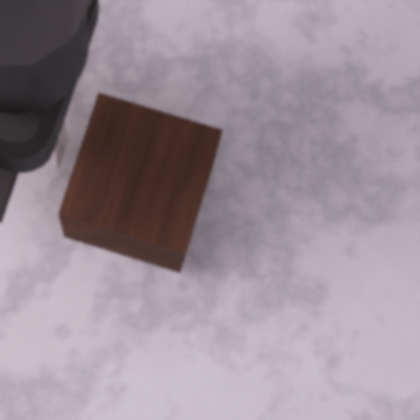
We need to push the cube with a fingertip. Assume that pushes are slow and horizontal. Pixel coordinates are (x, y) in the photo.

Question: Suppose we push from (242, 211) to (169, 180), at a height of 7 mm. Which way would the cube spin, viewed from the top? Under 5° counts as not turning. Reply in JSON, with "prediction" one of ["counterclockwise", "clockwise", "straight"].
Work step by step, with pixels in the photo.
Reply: In the photo, it goes mostly left.
The center of mass is at (140, 185). Projected to the push's height, it's at (140, 194).
The push's line passes above the center of mass.
Pushing left, above the center of mass, turns it counterclockwise.
Answer: {"prediction": "counterclockwise"}
